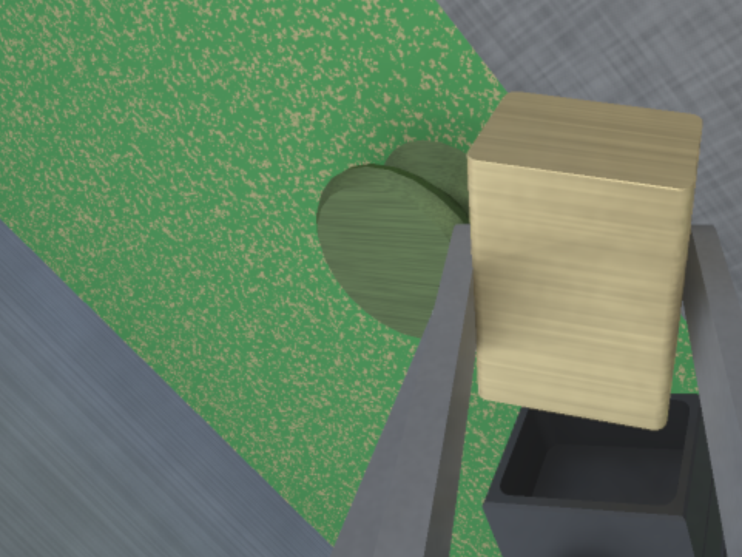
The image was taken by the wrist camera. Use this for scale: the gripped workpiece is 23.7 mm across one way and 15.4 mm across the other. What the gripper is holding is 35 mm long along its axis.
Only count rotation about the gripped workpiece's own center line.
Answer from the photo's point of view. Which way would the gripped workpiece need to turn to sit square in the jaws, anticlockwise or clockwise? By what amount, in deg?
Anticlockwise, 13°
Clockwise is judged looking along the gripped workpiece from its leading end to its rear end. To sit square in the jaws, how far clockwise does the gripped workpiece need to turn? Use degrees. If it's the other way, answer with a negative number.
13
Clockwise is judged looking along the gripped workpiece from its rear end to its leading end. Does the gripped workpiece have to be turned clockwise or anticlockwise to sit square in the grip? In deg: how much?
Anticlockwise, 13°
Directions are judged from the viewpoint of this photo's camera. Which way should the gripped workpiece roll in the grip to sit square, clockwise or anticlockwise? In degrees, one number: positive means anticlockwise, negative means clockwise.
13
